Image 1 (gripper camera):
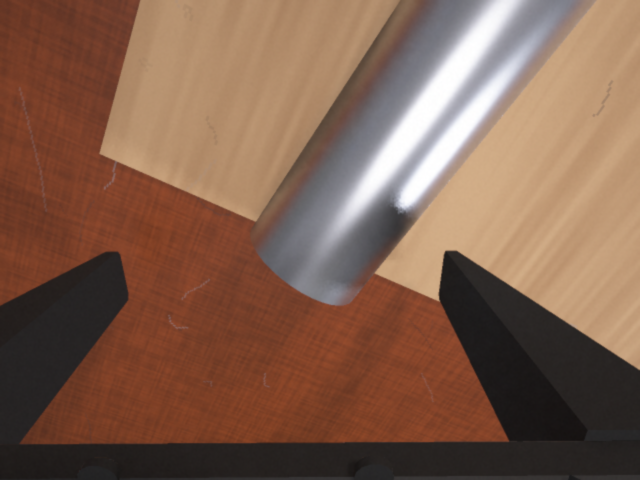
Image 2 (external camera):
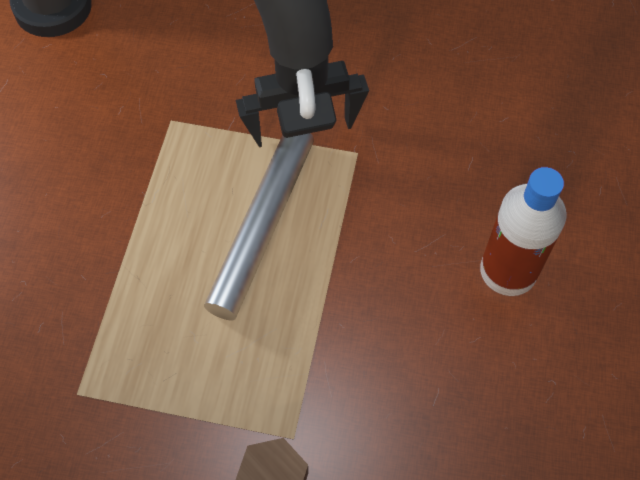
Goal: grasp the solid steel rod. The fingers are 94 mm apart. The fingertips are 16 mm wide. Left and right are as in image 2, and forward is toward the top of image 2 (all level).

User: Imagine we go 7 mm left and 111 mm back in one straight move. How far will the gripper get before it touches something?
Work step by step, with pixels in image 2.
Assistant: Path of the gripper's tip: (303, 132) to (296, 223)
Height above the table: 8 mm to 8 mm
After 60 mm, a finger hits the solid steel rod at (256, 192).
Answer: About 60 mm
